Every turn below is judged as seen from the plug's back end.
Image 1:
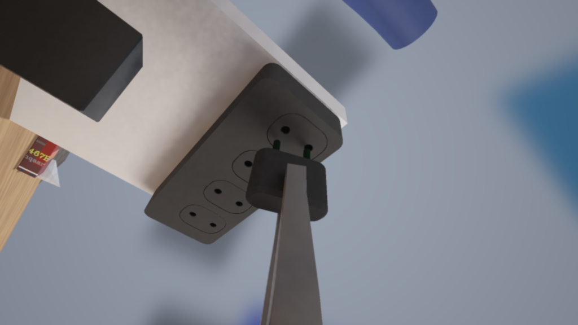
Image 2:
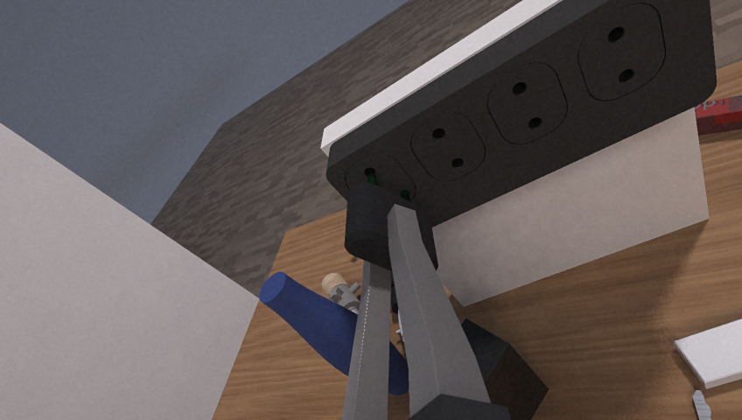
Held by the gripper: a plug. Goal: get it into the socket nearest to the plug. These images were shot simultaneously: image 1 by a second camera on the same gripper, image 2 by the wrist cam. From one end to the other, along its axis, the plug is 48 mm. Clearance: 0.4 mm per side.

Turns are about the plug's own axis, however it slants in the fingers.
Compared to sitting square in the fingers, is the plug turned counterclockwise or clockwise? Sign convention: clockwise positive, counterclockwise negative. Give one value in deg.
+8.3
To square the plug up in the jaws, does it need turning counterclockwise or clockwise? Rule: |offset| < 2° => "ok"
Counterclockwise
